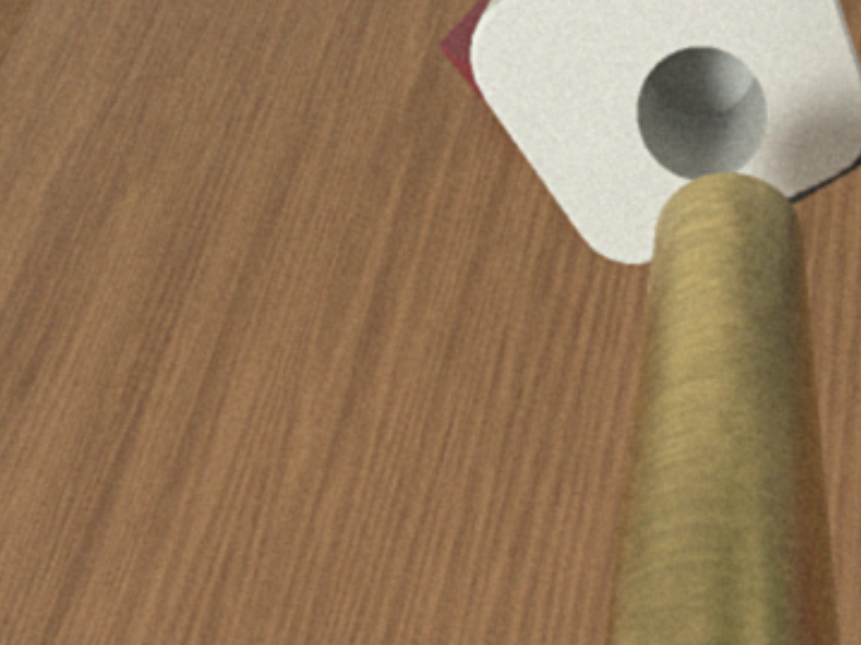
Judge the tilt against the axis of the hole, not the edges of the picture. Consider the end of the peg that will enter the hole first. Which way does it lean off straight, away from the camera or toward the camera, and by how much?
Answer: Toward the camera, 3°
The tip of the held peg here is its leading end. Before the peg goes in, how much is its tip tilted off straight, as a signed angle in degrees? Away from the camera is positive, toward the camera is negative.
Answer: -3°
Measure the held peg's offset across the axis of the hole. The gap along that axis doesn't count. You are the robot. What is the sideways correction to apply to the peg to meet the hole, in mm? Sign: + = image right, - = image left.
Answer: -3 mm
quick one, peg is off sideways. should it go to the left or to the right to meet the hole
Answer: to the left
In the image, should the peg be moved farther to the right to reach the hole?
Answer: No
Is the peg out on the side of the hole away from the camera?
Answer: Yes
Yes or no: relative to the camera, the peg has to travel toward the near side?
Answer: Yes
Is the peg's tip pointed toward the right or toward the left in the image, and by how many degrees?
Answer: Toward the right, 3°
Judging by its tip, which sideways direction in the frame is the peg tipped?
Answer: Right
